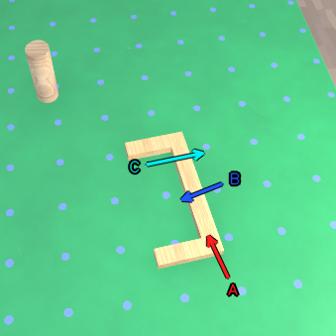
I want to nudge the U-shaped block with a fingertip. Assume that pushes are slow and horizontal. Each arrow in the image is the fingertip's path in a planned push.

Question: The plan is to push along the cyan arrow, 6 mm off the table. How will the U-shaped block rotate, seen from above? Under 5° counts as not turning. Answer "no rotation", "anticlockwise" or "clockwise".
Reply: clockwise
